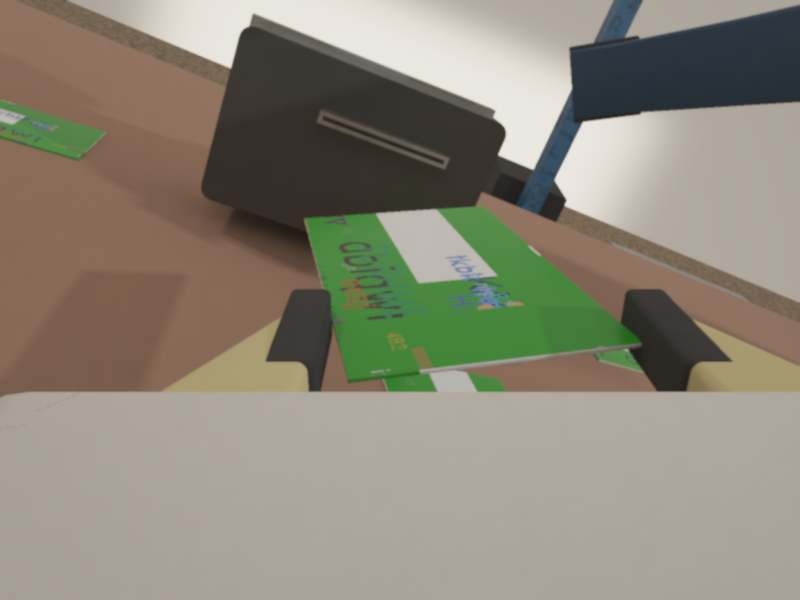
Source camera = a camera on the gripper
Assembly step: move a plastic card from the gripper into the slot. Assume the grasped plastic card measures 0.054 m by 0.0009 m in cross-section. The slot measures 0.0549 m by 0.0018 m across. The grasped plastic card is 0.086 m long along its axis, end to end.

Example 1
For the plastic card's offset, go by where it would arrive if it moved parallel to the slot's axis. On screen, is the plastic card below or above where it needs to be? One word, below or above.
below

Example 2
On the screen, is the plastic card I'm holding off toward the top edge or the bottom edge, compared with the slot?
bottom

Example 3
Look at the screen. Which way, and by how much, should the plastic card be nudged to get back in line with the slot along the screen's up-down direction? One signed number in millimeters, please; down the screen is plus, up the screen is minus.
-2.3 mm

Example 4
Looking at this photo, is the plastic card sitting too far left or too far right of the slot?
It's sitting too far left.

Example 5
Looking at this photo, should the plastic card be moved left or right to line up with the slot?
It should be moved right.

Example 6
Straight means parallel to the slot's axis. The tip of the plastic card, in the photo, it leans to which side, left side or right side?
left

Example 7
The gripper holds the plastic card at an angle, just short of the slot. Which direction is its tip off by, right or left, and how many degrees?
Left, 8 degrees

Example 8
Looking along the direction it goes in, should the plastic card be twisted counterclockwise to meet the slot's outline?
No.

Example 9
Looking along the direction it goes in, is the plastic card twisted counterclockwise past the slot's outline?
Yes.

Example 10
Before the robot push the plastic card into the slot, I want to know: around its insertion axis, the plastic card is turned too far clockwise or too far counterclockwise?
Too far counterclockwise
